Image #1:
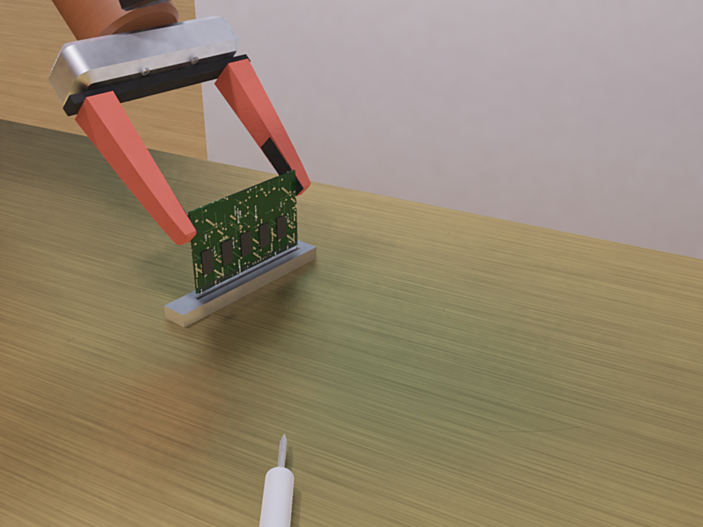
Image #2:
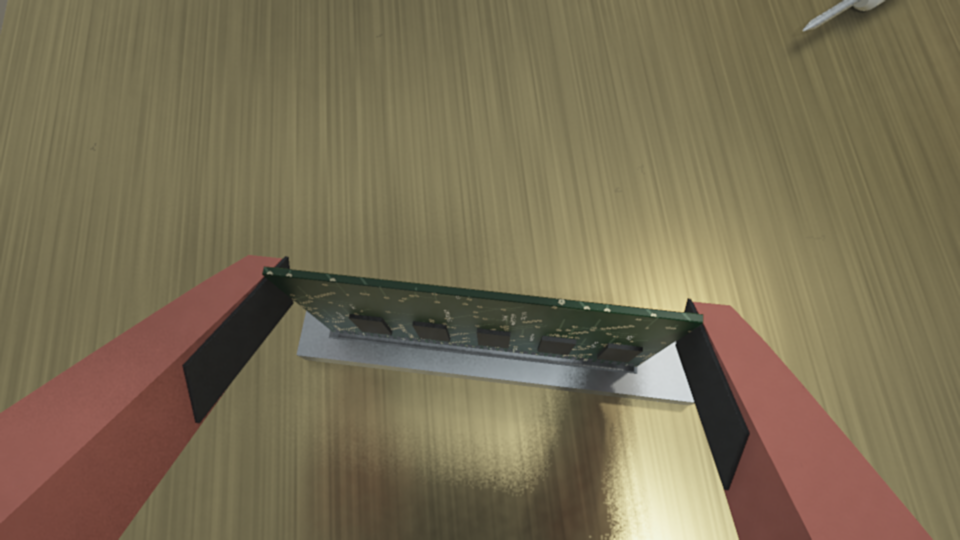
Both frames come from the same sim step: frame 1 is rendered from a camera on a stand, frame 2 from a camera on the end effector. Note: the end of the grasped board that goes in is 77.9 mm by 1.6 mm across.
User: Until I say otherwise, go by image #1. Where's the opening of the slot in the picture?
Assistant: [250, 271]
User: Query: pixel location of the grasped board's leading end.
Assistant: [249, 268]
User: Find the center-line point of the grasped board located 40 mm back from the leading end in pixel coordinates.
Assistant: [245, 203]
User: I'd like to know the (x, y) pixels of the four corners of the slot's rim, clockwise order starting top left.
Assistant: [196, 296], [295, 247], [298, 248], [199, 298]
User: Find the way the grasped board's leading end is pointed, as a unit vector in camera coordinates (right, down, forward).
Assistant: [0.00, 0.89, 0.46]
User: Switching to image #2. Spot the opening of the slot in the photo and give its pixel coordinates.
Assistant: [481, 348]
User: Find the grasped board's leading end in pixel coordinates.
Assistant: [482, 346]
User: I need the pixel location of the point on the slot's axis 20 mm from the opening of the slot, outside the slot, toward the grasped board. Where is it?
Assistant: [479, 331]
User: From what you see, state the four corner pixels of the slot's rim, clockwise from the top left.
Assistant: [336, 327], [631, 361], [631, 370], [334, 336]
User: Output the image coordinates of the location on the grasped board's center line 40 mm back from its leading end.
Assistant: [479, 305]
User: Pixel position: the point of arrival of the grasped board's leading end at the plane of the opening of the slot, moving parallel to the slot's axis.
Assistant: [482, 348]
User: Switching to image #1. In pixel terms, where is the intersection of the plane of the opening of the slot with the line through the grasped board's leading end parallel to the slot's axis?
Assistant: [249, 271]
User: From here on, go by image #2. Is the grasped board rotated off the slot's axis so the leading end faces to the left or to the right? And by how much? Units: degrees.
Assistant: 0°
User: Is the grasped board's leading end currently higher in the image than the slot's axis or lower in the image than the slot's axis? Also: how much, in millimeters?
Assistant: 0 mm
